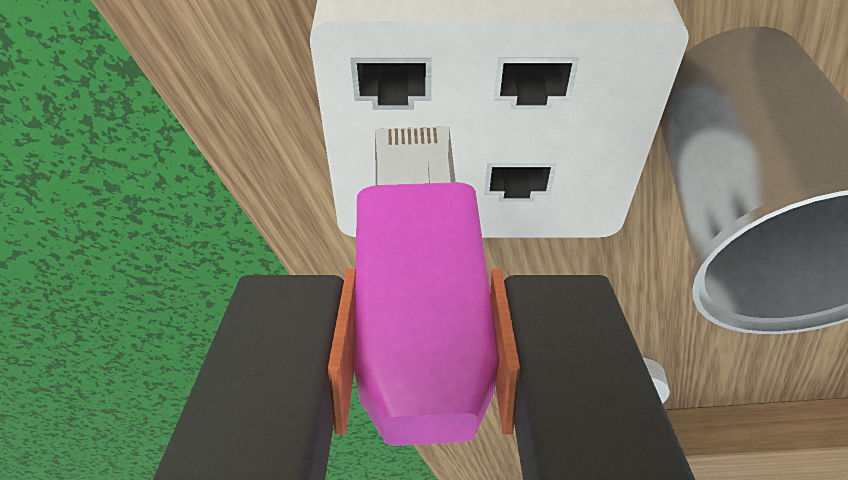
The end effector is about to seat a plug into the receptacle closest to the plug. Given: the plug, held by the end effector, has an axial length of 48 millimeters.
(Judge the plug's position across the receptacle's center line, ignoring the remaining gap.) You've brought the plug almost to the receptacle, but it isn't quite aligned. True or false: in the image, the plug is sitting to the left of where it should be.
False

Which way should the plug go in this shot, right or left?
It should go left.

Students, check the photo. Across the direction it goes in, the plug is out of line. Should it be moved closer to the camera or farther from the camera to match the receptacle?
Farther

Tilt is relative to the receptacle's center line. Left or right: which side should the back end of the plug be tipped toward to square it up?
Left

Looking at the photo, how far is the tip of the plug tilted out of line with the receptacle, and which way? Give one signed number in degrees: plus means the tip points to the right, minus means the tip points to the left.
-3°
